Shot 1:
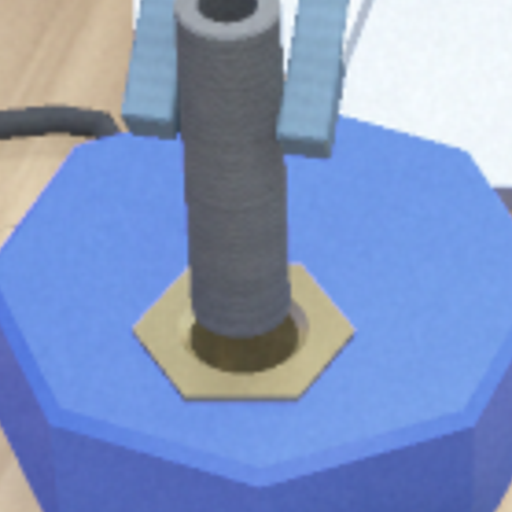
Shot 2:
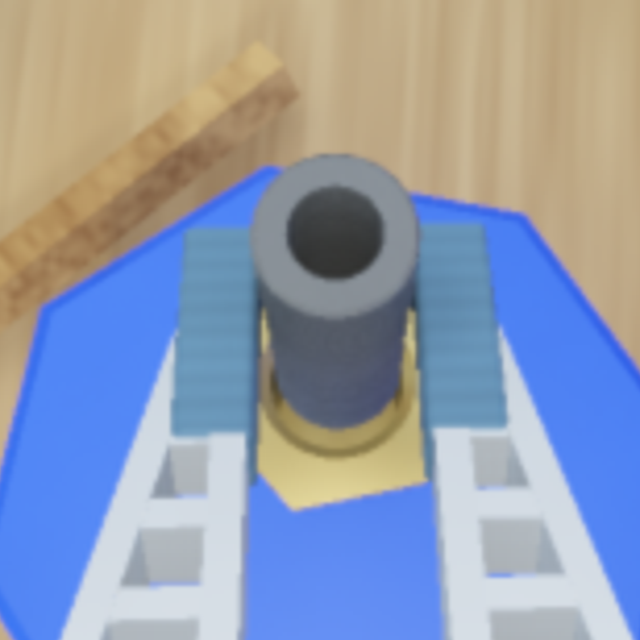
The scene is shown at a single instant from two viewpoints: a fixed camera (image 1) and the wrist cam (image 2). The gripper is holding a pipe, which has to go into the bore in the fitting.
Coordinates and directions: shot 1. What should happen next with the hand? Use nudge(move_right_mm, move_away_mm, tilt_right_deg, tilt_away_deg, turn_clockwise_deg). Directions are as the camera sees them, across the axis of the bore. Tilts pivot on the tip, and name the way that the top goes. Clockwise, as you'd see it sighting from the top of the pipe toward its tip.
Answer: nudge(0.3, 0.2, 0, 0, 0)

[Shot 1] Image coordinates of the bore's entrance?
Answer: (243, 328)

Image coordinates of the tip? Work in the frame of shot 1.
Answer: (240, 303)

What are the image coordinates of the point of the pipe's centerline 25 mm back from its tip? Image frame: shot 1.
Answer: (234, 168)

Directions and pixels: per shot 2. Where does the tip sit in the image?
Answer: (338, 368)

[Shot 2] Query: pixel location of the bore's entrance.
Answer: (336, 379)

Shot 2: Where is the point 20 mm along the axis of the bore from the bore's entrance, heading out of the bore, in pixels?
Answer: (335, 340)

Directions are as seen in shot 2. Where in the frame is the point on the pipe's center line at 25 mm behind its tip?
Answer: (337, 315)

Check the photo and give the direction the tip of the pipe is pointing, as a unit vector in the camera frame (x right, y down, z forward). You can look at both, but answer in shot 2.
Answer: [-0.03, 0.26, 0.97]

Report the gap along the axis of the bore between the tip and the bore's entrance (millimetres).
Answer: 5.1

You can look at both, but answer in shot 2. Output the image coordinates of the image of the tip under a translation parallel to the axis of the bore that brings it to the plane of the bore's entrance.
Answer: (338, 377)

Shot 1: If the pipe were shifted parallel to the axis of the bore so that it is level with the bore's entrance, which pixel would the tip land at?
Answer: (242, 329)
